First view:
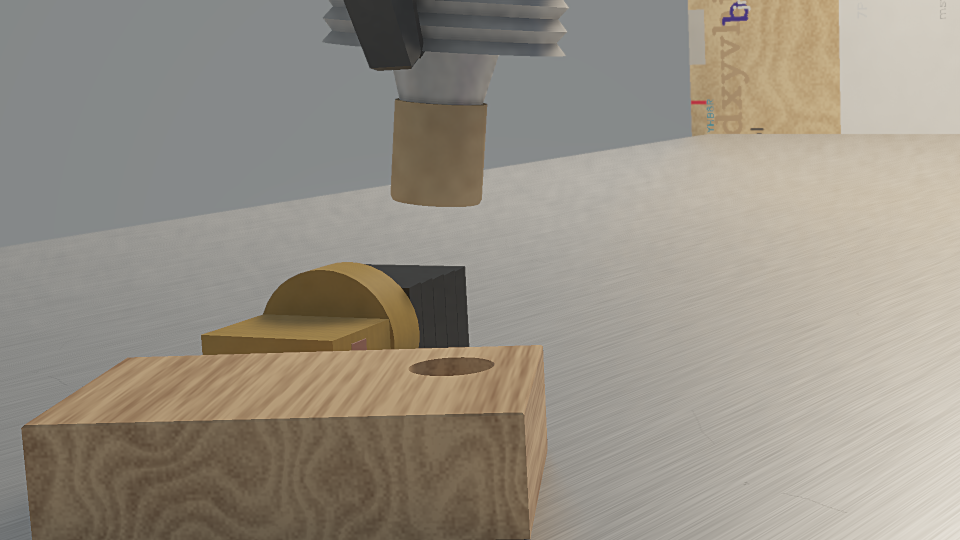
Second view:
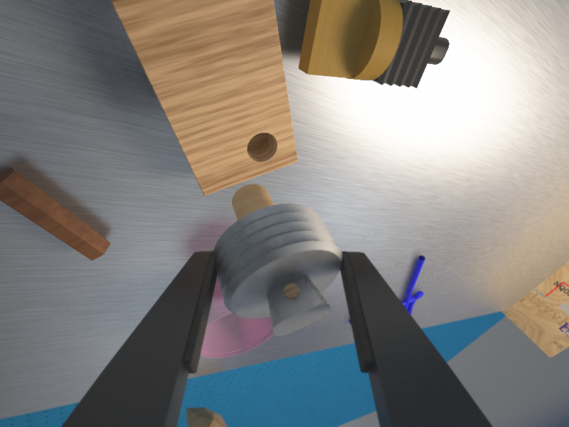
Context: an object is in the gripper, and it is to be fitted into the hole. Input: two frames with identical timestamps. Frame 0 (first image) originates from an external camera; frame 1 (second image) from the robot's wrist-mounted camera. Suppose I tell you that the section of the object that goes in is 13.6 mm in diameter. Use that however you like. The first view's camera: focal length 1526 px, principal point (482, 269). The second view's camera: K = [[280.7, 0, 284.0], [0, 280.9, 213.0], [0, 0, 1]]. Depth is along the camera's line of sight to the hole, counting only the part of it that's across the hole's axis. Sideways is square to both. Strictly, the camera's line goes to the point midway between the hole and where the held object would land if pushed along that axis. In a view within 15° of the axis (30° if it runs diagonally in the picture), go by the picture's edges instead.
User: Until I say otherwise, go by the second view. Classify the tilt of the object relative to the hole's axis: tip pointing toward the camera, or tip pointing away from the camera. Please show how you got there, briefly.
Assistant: If it were straight, the object would be seen about 39° from end-on
It's seen about 46° from end-on
Its back end leans 46 - 39 = 7° away from the camera, so its tip points toward the camera
Answer: Toward

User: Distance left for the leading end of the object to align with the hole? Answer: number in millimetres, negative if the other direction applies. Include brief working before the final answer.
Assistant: Tip at (249, 197), hole at (262, 147)
Gap along the axis ≈ 28.1 mm
Pushed straight in, it lands at (232, 160)
Its miss has a component of 32.6 px left
Scale that way ≈ 2.3 px/mm
Offset = 32.6 / 2.3 = 14.2 mm
Answer: -14.2
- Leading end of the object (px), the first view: (436, 200)
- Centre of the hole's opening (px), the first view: (451, 366)
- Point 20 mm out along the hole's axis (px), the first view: (444, 242)
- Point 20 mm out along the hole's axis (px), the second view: (278, 171)
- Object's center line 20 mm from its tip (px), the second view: (267, 239)
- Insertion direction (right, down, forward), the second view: [-0.36, -0.62, 0.70]
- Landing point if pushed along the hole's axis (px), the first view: (446, 386)

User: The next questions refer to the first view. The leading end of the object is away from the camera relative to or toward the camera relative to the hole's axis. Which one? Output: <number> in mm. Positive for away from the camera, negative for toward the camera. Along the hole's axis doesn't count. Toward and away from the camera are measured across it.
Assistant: -14.3
